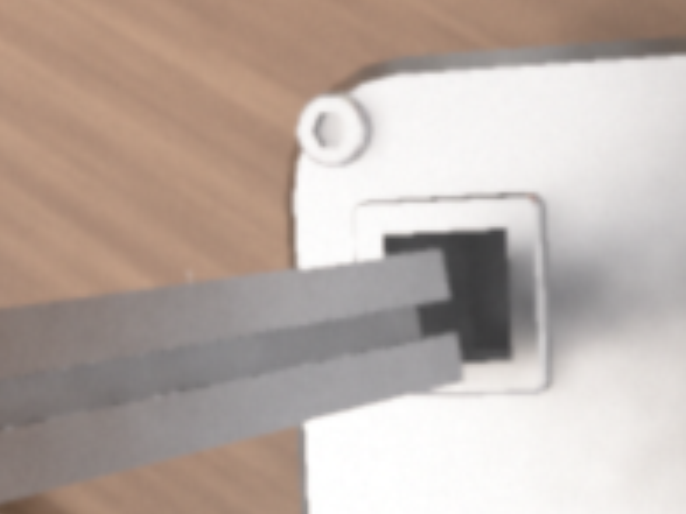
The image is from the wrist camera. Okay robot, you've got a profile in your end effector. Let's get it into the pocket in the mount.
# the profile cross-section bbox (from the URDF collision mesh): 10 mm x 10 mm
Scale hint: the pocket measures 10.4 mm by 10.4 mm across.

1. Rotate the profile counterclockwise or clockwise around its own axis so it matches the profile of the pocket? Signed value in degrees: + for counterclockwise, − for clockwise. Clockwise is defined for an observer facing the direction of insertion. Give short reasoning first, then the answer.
Across its tip, its midline runs from (380, 260) to (404, 392)
Matched to the pocket, that would run from (388, 259) to (396, 393)
So it's rolled about 8° counterclockwise
Final answer: -8

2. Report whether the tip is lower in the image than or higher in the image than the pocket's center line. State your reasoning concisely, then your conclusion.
Tip at (392, 326), pocket at (446, 297)
Gap along the axis ≈ 8.8 mm
Pushed straight in, it lands at (432, 321)
Its miss has a component of 21.9 px down in the image
Scale that way ≈ 12.86 px/mm
Offset = 21.9 / 12.86 = 1.7 mm
Final answer: lower

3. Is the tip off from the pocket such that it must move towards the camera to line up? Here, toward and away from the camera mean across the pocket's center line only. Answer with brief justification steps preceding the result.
Tip at (392, 326), pocket at (446, 297)
Gap along the axis ≈ 8.8 mm
Pushed straight in, it lands at (432, 321)
Its miss has a component of 16.7 px away from the camera
Scale that way ≈ 12.05 px/mm
Offset = 16.7 / 12.05 = 1.4 mm
Final answer: yes

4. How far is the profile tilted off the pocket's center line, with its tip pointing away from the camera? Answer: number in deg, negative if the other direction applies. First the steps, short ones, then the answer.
Tip at (392, 326)
50 mm back along its center line: (48, 394)
If it were straight, that would be at (79, 371)
The difference has a component of 35.0 px away from the camera
At about 15.38 px/mm, that's 35.0 / 15.38 = 2.3 mm
Its rear end leans asin(2.3 / 50) = 3° that way, so its tip points towards the camera
Final answer: -3
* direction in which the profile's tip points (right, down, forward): [0.40, -0.15, 0.90]
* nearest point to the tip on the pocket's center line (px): (406, 301)
